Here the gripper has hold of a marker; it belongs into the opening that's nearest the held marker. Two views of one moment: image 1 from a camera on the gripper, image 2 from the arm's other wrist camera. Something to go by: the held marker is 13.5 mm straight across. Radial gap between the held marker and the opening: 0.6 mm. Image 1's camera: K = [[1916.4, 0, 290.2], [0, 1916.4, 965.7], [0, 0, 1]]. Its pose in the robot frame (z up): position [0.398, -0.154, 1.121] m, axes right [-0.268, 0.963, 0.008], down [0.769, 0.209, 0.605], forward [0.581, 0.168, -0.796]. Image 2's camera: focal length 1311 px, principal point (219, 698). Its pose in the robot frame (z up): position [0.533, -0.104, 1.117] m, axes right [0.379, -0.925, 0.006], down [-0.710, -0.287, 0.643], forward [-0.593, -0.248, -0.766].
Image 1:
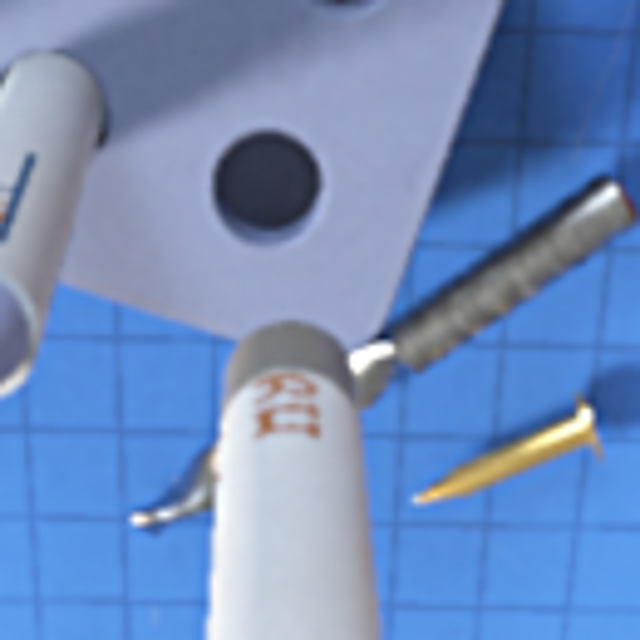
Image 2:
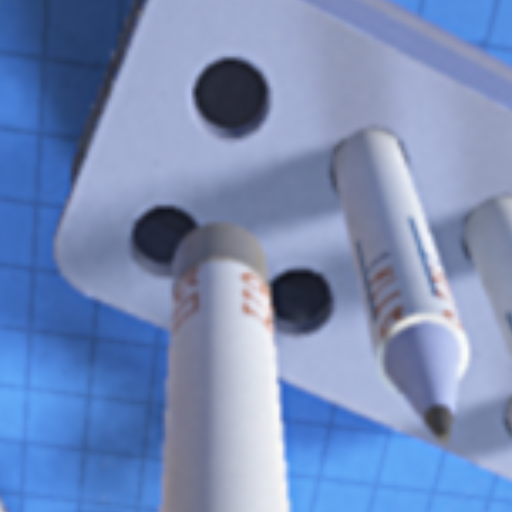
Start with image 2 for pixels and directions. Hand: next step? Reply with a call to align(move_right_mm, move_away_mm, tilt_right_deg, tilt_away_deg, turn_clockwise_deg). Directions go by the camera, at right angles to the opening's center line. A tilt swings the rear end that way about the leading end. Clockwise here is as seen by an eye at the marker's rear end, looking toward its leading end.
align(2.4, -1.5, 0, 0, 0)
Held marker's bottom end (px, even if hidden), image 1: (290, 383)
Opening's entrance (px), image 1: (269, 189)
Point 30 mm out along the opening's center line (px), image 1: (269, 259)
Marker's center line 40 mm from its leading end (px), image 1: (293, 555)
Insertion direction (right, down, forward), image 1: [-0.01, -0.60, 0.80]
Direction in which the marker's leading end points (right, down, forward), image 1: [-0.01, -0.60, 0.80]
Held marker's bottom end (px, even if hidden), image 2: (220, 265)
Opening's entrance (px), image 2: (230, 99)
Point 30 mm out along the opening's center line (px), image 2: (232, 151)
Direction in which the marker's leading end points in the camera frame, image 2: [-0.01, -0.64, 0.77]
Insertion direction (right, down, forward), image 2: [-0.01, -0.64, 0.77]
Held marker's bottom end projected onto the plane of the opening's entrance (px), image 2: (217, 108)
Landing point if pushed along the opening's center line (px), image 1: (285, 174)
